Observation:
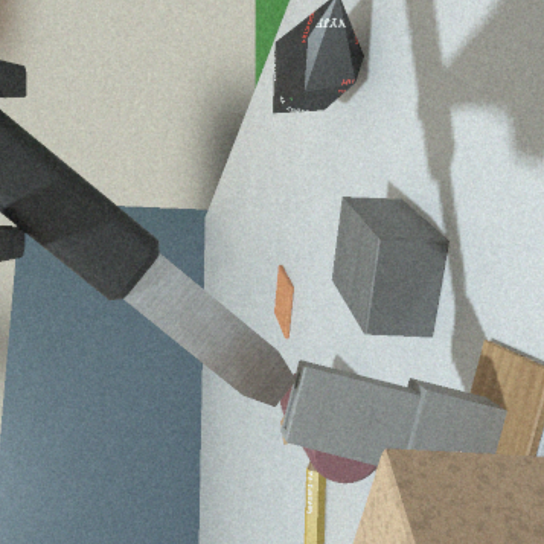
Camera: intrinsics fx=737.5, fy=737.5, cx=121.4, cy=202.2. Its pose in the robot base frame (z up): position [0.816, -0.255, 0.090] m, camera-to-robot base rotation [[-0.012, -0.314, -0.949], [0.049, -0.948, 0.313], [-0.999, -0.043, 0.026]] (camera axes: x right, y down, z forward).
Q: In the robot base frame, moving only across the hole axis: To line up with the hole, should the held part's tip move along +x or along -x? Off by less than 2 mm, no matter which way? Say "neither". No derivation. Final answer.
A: -x

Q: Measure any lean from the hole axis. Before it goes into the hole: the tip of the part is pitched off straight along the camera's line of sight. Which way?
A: Away from the lens

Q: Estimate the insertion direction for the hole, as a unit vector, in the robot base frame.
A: [-0.07, -0.19, -0.98]

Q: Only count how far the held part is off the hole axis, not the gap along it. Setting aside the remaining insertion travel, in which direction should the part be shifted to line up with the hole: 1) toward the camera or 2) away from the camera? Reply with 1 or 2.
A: 2

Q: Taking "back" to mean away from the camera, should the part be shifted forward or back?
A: back

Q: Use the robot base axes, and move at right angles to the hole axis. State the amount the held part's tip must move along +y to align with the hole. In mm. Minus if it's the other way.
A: -0.6

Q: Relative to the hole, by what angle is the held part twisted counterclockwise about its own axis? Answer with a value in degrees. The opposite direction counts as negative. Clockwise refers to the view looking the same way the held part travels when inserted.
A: +3

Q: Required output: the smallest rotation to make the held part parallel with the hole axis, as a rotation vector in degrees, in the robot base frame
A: [22, -15, 1]

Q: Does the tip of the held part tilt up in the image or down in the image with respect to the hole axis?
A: Down

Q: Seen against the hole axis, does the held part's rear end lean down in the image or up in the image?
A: Up
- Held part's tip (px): (285, 393)
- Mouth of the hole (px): (292, 400)
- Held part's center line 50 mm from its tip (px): (120, 258)
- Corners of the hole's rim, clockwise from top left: (298, 370), (300, 373), (285, 430), (283, 426)
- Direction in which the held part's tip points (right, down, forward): [0.77, 0.63, 0.11]
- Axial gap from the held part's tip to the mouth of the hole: 3.0 mm
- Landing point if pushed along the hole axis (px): (297, 396)
